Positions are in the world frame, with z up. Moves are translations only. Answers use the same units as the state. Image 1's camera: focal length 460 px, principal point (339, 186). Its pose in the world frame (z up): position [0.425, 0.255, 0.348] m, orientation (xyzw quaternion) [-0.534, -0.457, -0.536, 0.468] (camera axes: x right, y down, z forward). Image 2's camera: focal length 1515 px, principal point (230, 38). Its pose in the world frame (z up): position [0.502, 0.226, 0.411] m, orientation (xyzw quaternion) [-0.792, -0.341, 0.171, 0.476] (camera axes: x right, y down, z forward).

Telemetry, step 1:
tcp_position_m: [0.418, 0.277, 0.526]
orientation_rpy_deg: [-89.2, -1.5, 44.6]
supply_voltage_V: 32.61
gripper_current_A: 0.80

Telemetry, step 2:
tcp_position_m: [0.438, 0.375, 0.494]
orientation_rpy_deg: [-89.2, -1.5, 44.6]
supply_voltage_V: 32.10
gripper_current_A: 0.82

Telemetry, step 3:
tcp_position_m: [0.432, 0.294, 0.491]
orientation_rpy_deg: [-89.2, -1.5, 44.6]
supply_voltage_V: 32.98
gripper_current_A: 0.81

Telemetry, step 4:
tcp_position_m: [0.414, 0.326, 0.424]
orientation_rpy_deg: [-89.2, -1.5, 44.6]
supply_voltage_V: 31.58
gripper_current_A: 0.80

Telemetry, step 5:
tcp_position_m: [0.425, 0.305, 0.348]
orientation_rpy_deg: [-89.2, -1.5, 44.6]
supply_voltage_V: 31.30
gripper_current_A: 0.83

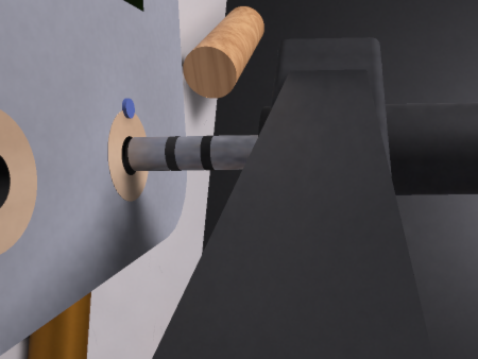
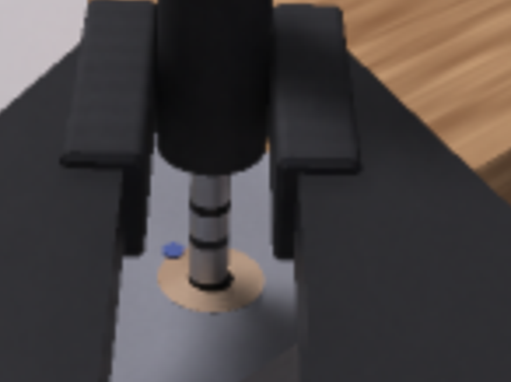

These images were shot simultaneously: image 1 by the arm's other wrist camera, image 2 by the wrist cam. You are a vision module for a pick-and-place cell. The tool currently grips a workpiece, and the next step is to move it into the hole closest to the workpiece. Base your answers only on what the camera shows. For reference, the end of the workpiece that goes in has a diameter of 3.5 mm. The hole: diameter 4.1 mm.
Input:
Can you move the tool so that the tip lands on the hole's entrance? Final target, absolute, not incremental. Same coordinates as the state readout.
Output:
[0.425, 0.305, 0.348]
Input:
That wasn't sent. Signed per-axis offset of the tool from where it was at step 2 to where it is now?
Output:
[-0.013, -0.070, -0.146]
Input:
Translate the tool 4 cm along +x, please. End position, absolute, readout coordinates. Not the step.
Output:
[0.465, 0.305, 0.348]
